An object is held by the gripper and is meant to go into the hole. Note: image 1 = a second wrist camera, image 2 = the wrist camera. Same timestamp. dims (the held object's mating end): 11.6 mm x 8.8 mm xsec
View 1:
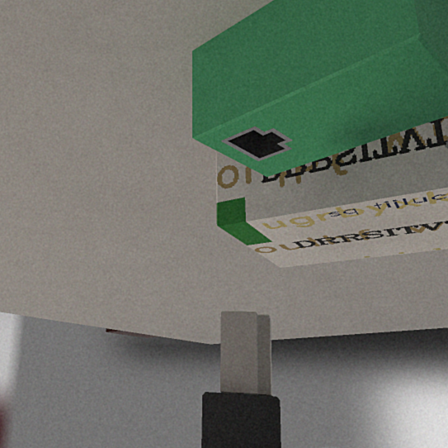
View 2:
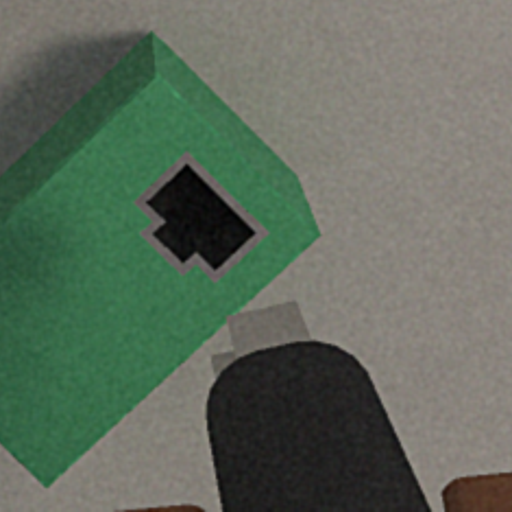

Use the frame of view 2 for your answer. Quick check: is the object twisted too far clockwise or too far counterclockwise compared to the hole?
clockwise
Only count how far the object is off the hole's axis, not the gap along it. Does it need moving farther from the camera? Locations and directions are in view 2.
No.
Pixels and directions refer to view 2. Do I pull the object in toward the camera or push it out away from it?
Pull it in toward the camera, 1 mm.
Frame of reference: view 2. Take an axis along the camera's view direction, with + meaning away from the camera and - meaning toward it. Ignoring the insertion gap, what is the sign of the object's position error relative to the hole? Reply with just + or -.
+
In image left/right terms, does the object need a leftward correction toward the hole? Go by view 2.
Yes
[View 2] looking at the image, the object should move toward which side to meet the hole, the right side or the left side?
the left side
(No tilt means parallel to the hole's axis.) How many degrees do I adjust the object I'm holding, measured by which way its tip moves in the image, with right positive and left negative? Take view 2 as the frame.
2°
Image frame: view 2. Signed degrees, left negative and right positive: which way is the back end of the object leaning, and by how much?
+2°
